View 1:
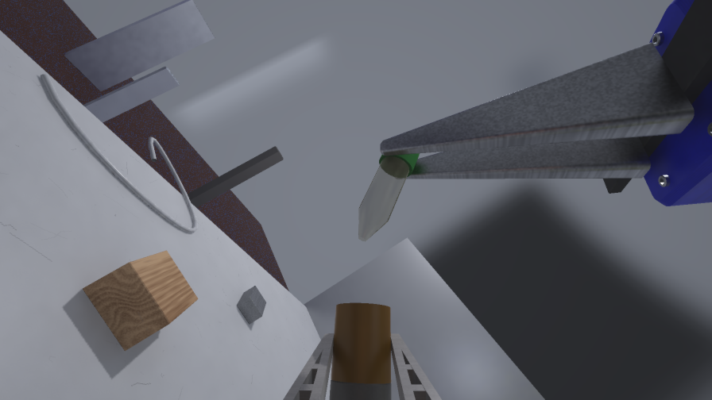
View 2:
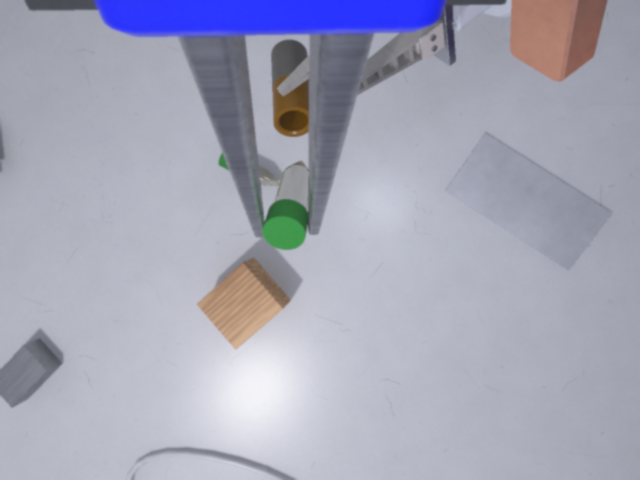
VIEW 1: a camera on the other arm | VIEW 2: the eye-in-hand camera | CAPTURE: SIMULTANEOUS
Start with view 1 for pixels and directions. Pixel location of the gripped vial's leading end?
(362, 239)
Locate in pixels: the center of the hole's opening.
(363, 307)
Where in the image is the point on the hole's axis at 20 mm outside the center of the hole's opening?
(364, 259)
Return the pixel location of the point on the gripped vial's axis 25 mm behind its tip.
(382, 195)
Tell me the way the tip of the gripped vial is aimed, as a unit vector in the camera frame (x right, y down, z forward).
[-0.40, 0.79, -0.46]
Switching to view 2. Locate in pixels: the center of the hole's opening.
(293, 122)
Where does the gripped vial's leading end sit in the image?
(300, 163)
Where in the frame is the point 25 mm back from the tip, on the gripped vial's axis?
(294, 191)
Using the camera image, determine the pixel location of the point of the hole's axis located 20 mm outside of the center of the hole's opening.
(295, 150)
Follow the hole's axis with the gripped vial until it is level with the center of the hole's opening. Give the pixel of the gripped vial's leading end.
(297, 123)
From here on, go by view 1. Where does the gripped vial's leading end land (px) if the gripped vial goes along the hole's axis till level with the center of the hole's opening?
(359, 306)
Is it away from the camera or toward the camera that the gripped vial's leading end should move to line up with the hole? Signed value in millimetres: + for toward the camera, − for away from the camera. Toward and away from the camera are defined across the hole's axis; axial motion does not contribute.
-2
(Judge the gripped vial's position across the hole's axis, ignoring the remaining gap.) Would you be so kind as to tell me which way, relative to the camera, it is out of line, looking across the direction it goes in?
Toward the camera
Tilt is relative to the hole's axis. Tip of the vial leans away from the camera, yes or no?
No
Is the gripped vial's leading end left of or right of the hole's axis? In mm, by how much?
1 mm left
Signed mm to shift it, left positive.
-1 mm
